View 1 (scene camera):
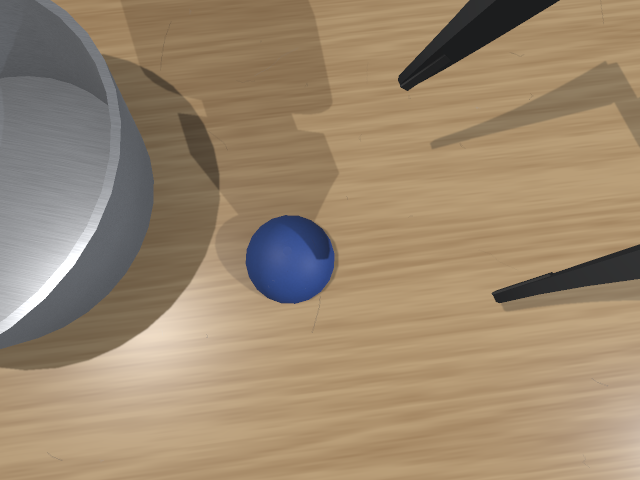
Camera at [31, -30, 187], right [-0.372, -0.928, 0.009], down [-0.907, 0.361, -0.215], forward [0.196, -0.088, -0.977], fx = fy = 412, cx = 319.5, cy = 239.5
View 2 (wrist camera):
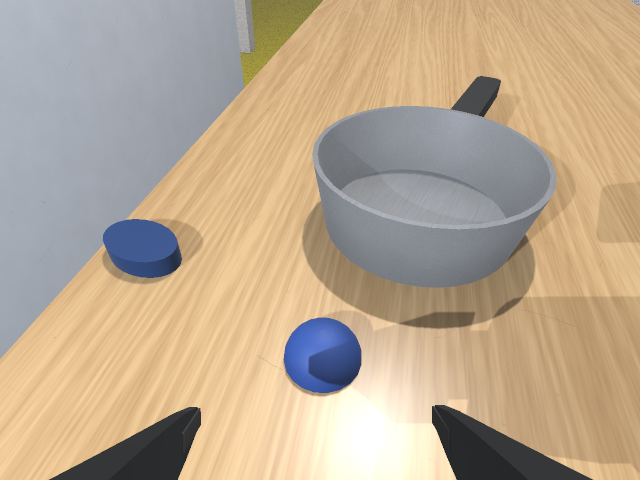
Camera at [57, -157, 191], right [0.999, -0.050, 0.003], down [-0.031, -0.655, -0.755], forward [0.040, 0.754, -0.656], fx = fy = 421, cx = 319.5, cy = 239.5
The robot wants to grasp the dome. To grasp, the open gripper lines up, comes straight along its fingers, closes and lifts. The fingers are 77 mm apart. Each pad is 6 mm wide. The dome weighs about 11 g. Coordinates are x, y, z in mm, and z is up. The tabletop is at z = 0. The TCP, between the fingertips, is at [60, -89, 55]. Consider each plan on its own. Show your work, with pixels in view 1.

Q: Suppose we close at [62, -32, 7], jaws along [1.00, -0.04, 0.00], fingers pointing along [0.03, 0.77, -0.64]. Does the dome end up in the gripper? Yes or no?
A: Open fingertips: [268, 184] and [325, 346]
Their height above the table: 7 mm
Way in: clear.
The fingers overlap it by 14 mm from their tips.
Width at the pads: 37 mm
Once gripped, the pads press on it about 15° from head-on.
Weight: about 11 g
Center of mass: [289, 256]
The pads can hold that.
Answer: Yes

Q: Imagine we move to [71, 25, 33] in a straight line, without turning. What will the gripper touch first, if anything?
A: Path of the gripper's tip: [446, 185] to [139, 284]
Height above the table: 55 mm to 33 mm
After 108 mm, a finger hits the pan at [127, 174].
Answer: The pan
